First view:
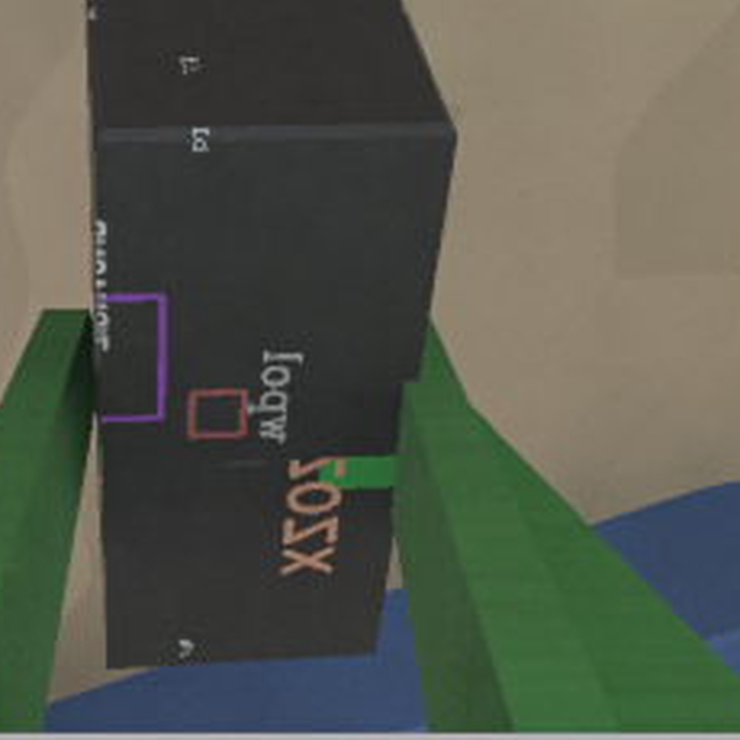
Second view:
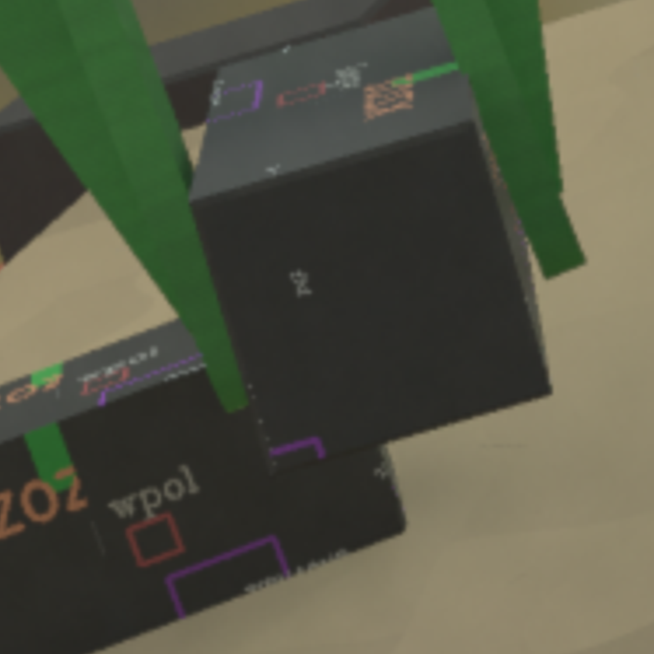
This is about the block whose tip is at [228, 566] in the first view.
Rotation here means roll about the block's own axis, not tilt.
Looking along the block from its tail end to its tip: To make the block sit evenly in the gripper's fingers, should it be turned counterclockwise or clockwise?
clockwise
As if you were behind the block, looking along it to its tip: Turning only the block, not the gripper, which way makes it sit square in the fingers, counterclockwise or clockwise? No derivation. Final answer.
clockwise
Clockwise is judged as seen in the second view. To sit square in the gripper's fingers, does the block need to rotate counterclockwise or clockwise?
counterclockwise
